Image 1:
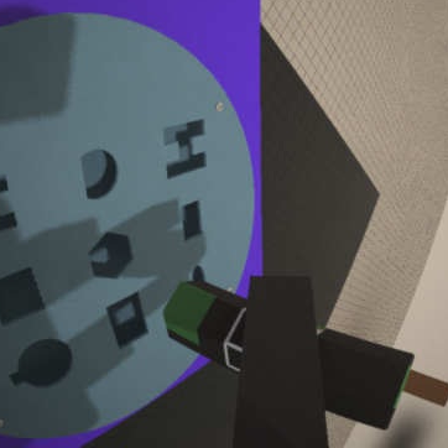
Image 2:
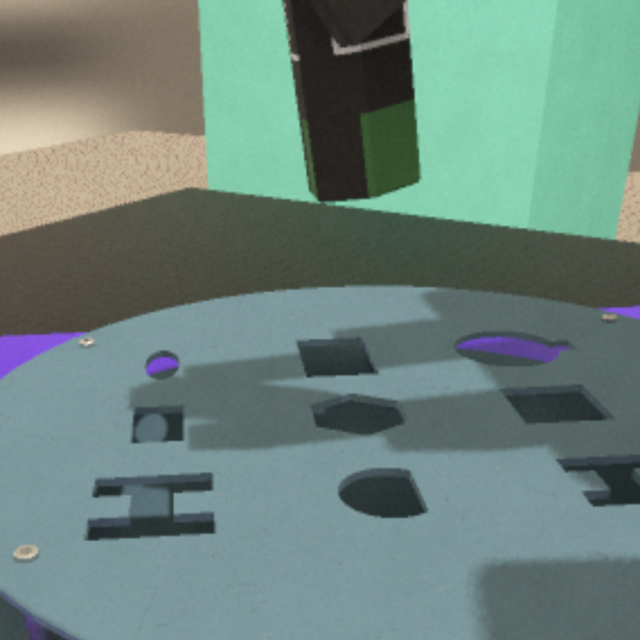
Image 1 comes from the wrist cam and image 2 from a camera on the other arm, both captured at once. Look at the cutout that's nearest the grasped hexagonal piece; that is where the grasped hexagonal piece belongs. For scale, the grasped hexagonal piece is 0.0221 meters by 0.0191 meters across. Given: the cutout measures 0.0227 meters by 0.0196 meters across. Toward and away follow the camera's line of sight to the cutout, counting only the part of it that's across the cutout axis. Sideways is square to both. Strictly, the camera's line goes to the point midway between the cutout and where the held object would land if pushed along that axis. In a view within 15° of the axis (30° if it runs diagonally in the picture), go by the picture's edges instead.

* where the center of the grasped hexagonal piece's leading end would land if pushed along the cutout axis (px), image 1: (113, 255)

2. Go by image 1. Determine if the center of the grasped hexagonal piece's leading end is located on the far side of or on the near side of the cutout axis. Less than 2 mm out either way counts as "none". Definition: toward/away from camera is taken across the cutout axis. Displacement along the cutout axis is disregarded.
none
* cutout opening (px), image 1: (112, 256)
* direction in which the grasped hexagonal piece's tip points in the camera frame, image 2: [0.18, 0.84, 0.52]
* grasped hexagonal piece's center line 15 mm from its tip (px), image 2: (354, 100)

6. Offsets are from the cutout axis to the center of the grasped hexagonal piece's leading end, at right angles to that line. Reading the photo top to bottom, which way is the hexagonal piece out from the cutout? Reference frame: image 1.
Toward the top
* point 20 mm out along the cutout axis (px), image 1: (138, 277)
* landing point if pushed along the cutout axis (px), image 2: (355, 414)
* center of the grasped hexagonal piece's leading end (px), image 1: (184, 307)
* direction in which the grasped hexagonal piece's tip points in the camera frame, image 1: [-0.88, -0.16, 0.45]
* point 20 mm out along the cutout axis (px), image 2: (362, 322)
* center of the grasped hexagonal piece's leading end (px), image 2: (363, 188)

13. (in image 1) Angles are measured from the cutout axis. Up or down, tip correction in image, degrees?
Up 7°
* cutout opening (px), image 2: (358, 413)

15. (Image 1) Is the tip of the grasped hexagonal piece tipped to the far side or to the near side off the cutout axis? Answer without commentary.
near side

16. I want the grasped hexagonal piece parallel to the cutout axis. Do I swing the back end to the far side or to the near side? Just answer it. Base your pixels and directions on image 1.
near side
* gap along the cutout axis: 46 mm

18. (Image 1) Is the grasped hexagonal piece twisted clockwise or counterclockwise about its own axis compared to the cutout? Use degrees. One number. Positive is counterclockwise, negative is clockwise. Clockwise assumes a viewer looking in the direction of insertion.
2

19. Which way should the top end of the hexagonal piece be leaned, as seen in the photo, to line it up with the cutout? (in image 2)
Right

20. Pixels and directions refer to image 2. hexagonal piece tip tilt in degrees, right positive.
9
